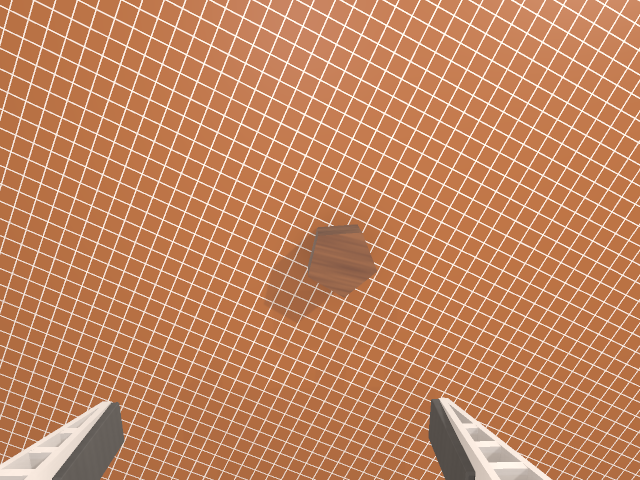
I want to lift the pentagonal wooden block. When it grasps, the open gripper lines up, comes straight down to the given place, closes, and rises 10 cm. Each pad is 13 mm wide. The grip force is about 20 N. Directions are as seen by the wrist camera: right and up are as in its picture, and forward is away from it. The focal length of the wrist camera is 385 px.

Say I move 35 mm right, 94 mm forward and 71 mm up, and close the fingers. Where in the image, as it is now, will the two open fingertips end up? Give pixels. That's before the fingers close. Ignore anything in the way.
(280, 201) and (445, 201)

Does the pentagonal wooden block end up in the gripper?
No.

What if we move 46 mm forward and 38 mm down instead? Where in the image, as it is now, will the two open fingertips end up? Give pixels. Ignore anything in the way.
(181, 460) and (397, 457)

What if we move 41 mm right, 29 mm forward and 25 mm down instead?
(279, 453) and (520, 450)
